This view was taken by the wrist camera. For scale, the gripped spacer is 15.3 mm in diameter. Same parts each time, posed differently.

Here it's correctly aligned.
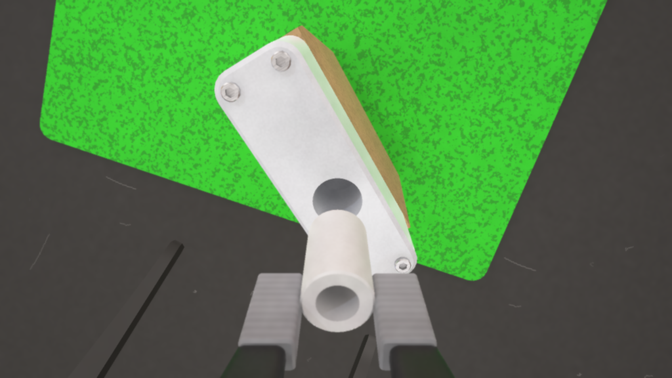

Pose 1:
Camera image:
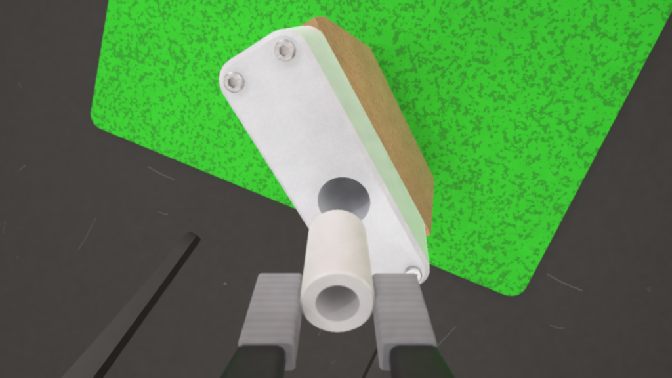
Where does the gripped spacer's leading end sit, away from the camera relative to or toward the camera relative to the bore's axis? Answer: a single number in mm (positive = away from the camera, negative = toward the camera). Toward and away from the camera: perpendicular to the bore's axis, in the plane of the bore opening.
3.1
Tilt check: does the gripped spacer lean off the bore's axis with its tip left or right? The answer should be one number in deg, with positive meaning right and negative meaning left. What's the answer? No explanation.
-7
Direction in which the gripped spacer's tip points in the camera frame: [0.00, -0.39, 0.92]

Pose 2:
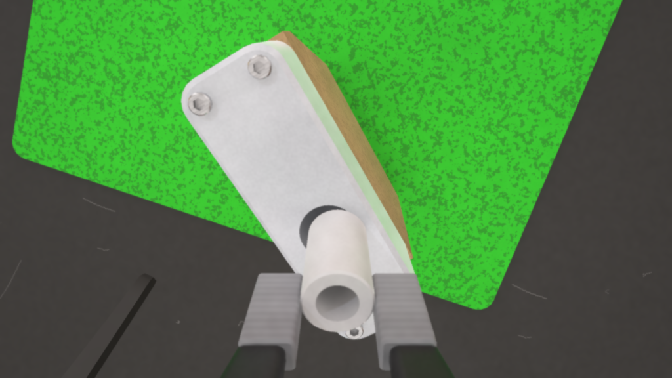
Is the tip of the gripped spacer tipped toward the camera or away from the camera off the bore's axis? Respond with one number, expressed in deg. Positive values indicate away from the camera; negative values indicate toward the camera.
-2
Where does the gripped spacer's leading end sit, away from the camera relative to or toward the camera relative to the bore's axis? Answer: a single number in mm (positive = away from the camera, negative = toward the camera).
0.8
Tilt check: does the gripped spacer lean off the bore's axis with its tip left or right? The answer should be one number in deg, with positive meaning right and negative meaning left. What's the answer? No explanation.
0
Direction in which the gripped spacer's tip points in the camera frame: [0.00, -0.39, 0.92]

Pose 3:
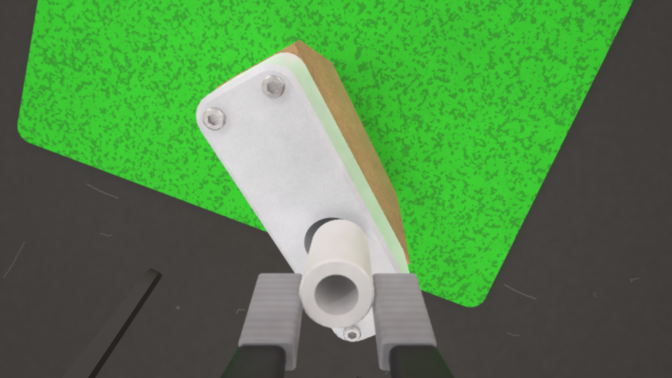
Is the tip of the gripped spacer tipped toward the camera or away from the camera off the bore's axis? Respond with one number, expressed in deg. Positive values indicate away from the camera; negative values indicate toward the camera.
11
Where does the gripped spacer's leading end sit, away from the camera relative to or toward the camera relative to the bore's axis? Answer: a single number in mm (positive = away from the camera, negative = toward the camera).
-1.0
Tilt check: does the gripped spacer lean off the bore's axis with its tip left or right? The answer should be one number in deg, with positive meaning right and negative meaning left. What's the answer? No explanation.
2
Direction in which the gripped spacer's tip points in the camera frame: [0.03, -0.22, 0.98]

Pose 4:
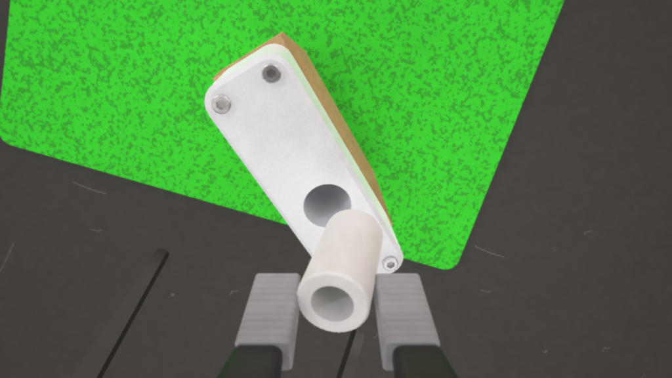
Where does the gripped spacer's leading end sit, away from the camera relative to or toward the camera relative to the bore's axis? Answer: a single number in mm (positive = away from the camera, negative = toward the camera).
-3.4
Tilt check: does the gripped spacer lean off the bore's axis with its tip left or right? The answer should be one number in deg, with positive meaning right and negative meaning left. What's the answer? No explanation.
16
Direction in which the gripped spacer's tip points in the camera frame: [0.19, -0.41, 0.89]

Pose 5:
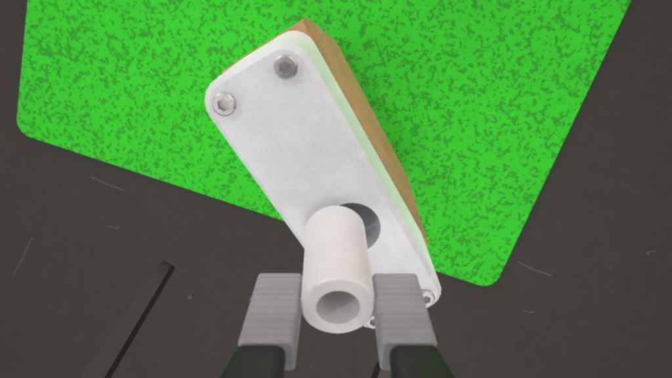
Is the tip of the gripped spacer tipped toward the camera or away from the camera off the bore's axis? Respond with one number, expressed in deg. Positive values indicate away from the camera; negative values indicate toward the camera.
-3
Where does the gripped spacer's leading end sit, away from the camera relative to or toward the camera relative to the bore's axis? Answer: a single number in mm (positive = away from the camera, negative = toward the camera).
-0.8
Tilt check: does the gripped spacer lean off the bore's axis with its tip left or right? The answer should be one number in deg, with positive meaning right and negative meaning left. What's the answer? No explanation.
-1
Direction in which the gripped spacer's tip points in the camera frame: [-0.02, -0.47, 0.88]

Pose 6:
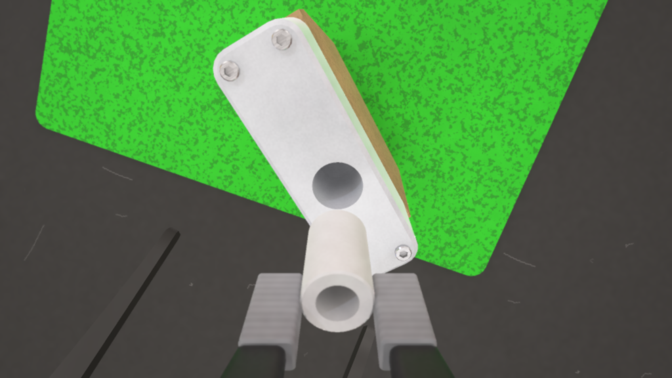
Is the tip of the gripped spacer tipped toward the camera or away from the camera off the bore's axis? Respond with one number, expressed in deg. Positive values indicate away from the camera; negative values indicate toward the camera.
0
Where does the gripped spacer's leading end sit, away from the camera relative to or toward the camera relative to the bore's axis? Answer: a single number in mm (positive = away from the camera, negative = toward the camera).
5.4
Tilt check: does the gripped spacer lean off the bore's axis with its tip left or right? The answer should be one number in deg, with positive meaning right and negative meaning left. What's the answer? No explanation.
0
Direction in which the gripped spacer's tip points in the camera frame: [0.00, -0.39, 0.92]
